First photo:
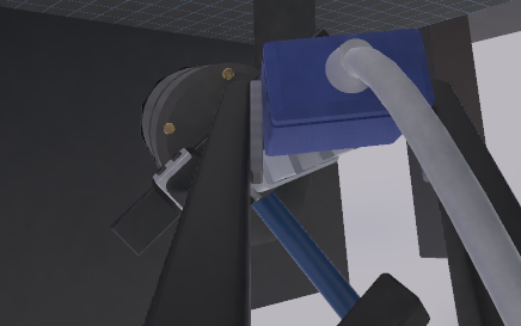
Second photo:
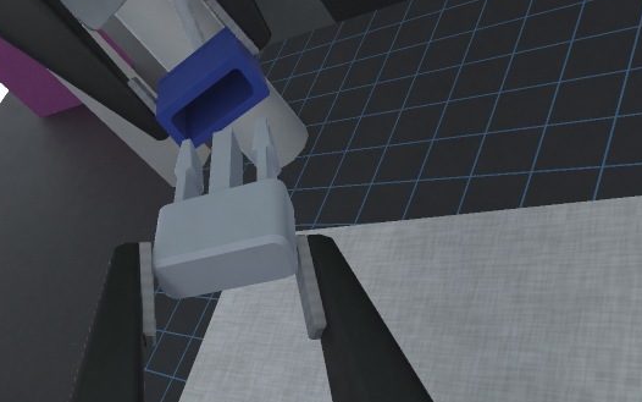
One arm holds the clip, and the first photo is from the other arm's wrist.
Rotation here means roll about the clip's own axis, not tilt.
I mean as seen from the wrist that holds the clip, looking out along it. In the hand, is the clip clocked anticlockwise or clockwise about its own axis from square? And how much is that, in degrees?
Anticlockwise, 22.4°
